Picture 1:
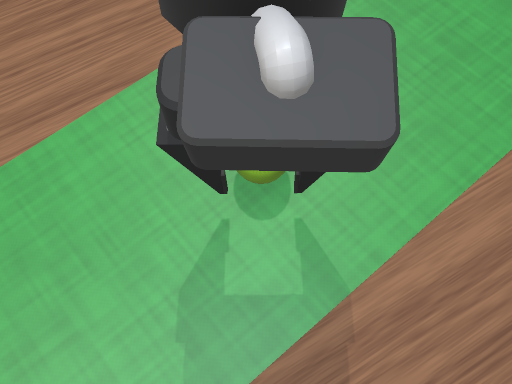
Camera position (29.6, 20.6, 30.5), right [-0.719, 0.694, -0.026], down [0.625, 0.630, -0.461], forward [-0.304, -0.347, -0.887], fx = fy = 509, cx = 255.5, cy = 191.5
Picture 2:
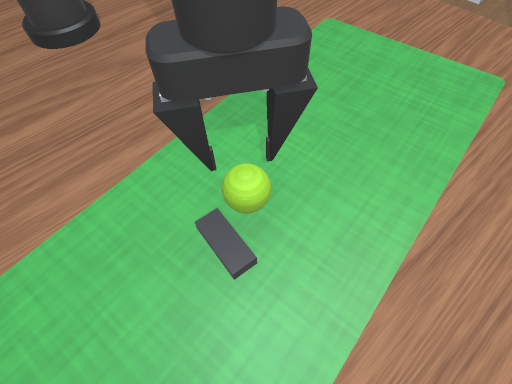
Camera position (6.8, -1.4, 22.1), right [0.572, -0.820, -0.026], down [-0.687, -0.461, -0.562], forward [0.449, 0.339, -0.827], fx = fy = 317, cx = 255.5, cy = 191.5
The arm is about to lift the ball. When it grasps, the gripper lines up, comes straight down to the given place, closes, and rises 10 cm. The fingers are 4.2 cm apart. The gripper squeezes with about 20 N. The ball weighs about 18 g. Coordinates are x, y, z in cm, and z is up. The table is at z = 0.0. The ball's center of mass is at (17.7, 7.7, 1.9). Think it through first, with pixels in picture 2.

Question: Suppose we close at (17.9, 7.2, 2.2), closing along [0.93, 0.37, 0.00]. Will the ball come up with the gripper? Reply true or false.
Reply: Open fingertips: (247, 210) and (260, 166)
Their height above the table: 2.2 cm
Way in: clear.
The fingers overlap it by 1.6 cm from their tips.
Width at the pads: 3.6 cm
Once gripped, the pads press on it about 15° from head-on.
Weight: about 18 g
Center of mass: (246, 188), 0.6 cm horizontally from the middle of where it's gripped
The pads can hold that.
Answer: true
